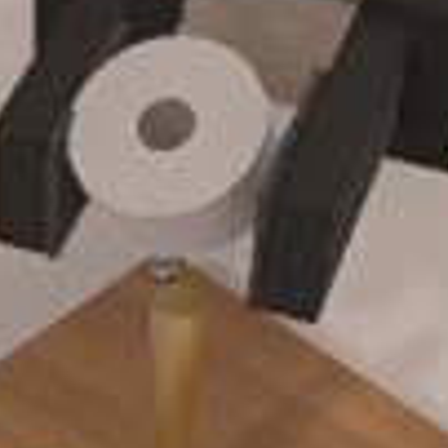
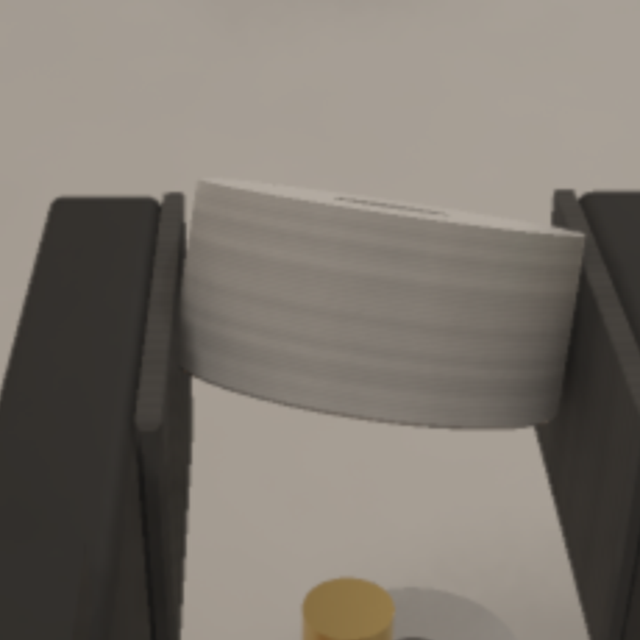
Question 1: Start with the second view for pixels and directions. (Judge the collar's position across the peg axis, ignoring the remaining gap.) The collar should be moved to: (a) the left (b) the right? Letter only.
a
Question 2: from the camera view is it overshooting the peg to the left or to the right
to the right
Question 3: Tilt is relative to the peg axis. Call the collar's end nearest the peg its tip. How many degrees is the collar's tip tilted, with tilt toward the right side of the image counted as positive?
-7°
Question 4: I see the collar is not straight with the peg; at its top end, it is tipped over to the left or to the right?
It is tipped to the right.
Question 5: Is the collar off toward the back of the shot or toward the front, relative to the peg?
Toward the front
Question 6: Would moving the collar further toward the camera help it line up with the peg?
No
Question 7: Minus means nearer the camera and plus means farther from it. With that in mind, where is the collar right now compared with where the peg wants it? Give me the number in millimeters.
-1.8 mm
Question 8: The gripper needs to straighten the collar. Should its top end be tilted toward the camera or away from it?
toward
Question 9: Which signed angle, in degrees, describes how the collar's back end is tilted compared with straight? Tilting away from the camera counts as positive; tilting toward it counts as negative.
+26°
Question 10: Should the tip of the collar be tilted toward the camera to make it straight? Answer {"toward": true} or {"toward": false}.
{"toward": false}
